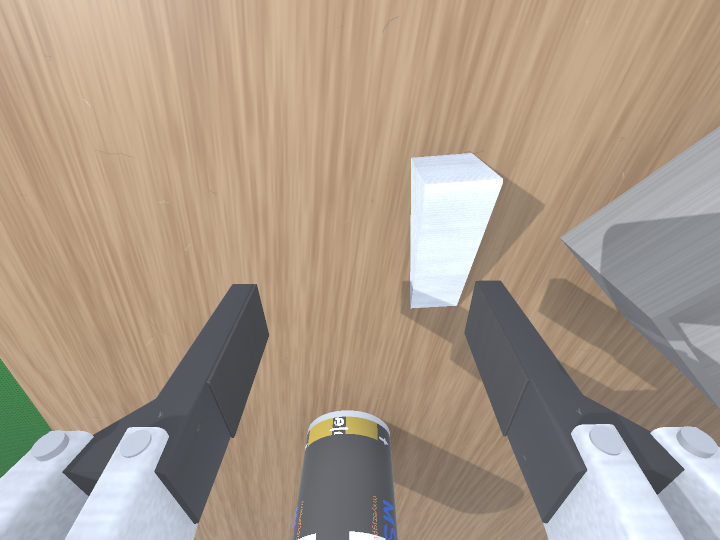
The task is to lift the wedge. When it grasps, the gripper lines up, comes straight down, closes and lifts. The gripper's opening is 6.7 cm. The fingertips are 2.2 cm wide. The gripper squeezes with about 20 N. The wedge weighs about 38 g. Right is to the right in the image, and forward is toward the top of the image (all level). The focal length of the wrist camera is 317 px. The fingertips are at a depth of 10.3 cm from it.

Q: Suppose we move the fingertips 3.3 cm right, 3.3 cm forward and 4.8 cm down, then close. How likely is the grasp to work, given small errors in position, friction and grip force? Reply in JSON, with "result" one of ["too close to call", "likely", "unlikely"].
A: {"result": "likely"}

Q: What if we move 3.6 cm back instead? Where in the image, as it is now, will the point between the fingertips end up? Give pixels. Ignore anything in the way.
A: (364, 381)

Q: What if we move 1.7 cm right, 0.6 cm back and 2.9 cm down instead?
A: (406, 274)
